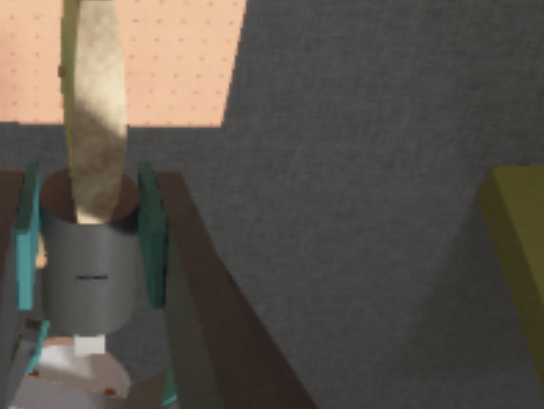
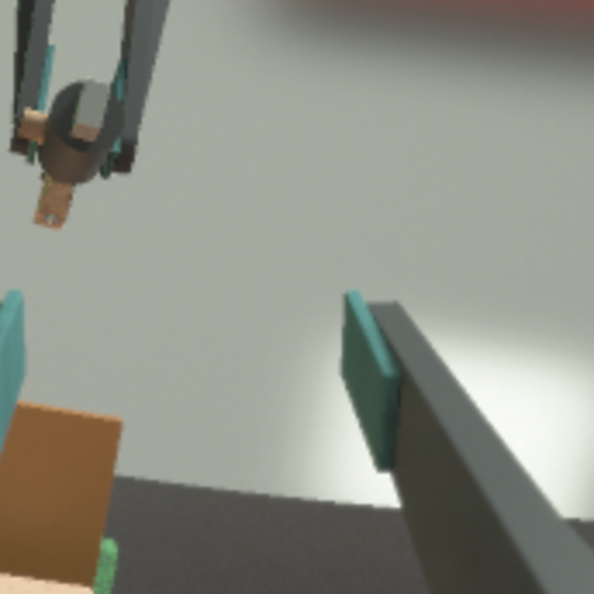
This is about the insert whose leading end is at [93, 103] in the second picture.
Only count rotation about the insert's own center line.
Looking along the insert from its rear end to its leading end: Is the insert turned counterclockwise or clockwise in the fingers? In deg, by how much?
Counterclockwise, 5 degrees

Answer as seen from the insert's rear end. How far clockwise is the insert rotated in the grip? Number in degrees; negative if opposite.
-5
